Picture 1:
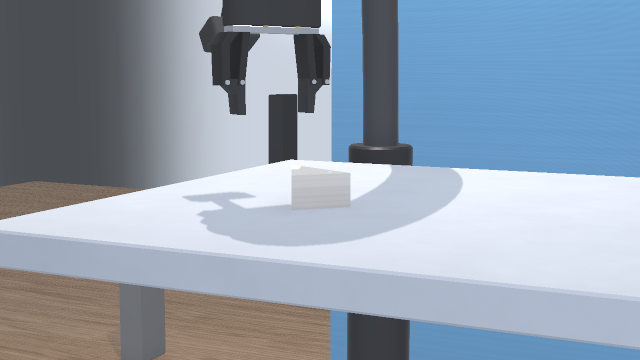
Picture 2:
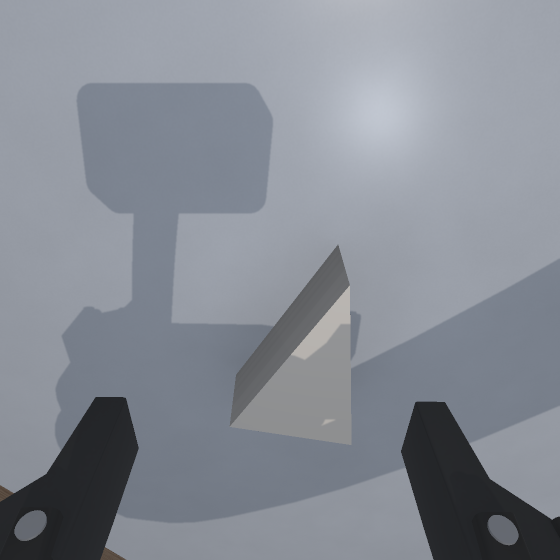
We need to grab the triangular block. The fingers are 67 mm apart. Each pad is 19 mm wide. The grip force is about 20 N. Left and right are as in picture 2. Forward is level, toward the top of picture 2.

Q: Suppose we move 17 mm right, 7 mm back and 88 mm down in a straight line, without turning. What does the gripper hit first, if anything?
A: The table
